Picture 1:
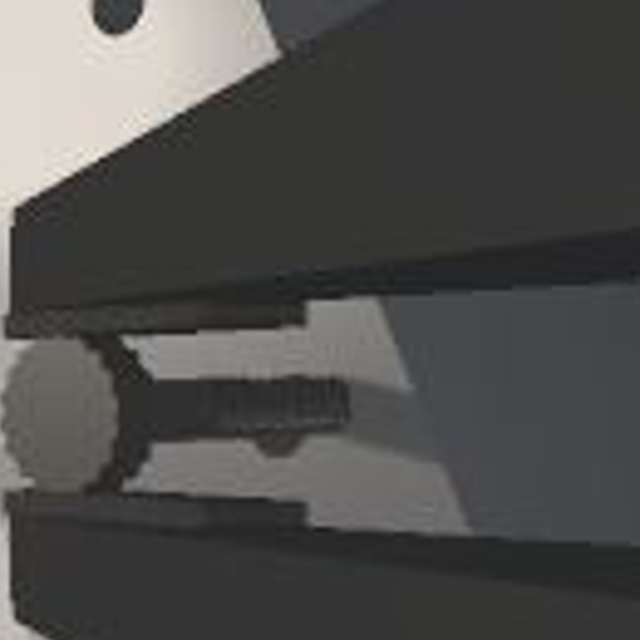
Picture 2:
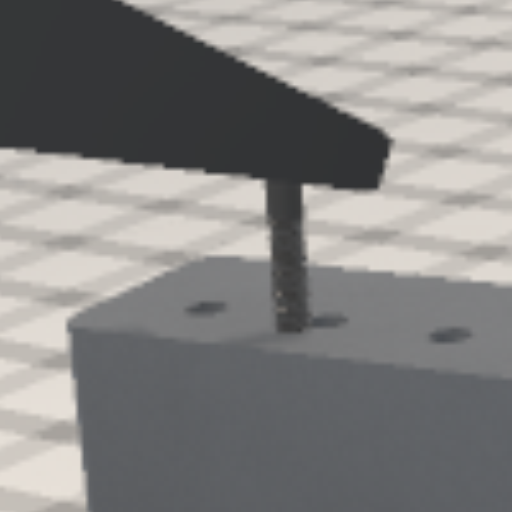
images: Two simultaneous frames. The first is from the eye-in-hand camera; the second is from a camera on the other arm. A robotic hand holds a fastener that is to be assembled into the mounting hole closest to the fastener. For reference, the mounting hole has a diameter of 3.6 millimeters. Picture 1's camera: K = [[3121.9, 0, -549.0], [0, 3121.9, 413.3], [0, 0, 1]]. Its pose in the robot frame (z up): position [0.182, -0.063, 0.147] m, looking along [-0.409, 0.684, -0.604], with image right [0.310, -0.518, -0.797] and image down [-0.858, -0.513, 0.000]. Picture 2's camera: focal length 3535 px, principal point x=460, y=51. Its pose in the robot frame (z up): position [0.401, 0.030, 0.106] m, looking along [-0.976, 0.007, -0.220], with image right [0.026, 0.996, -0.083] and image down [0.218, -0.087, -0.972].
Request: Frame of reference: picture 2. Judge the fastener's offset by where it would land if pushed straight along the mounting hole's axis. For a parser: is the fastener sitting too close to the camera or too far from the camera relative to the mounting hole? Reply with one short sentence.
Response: It is too close to the camera.
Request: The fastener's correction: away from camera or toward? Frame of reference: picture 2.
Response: Away from the camera.
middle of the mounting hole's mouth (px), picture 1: x=277, y=420
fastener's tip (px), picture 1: x=329, y=405
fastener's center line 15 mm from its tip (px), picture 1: x=106, y=413
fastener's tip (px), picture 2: x=293, y=328
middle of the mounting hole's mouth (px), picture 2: x=325, y=321
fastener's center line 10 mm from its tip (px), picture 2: x=284, y=204
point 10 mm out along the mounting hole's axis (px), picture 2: x=314, y=200
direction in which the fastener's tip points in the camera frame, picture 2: [0.06, 0.98, 0.18]
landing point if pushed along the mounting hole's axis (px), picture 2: x=294, y=333
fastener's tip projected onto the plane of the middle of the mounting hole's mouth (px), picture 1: x=334, y=405
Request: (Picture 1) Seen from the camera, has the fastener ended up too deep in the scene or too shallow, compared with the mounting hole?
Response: Too shallow
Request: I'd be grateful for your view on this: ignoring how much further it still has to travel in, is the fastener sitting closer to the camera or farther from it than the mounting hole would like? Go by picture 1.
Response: closer
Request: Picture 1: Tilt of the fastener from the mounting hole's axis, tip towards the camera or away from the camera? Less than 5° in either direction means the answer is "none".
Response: none
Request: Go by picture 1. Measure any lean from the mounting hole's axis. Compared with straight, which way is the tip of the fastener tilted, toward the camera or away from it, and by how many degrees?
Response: Toward the camera, 2°
